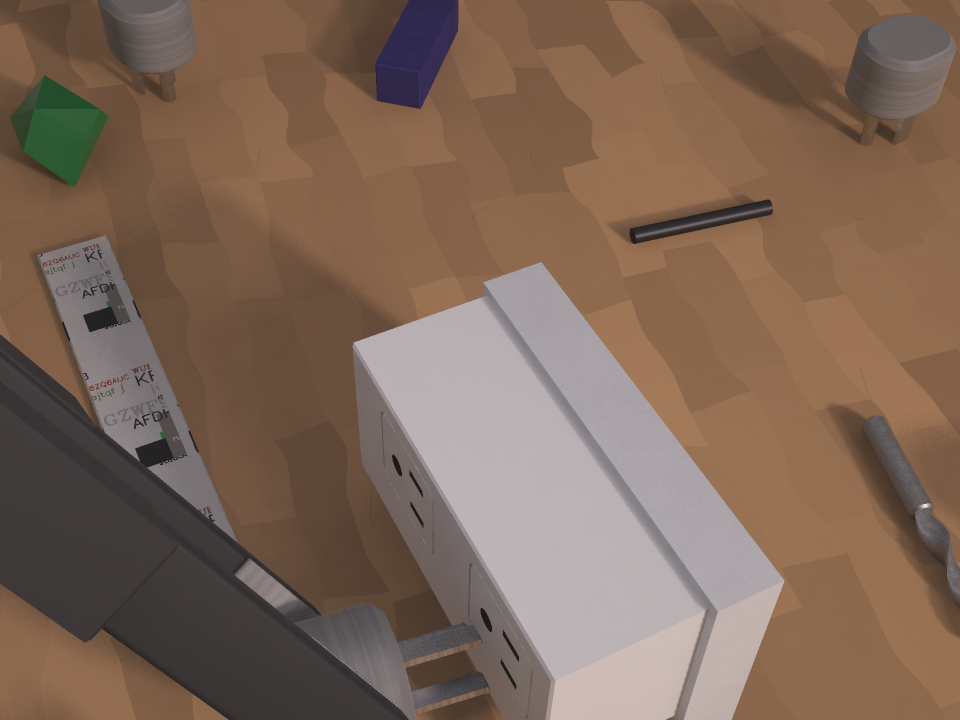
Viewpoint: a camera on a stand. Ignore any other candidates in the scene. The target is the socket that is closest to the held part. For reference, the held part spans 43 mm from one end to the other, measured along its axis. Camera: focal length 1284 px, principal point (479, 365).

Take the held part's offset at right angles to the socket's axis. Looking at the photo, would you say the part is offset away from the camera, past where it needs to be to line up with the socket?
Yes
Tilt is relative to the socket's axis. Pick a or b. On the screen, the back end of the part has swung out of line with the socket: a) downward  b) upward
b
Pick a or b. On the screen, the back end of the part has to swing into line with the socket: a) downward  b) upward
a
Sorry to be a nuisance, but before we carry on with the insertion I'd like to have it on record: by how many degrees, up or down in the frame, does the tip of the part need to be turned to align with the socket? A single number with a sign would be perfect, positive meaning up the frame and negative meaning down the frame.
+7°
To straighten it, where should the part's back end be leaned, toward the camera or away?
It should be leaned toward the camera.
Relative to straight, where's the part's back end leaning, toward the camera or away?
It's leaning away from the camera.
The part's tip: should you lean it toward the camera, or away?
away
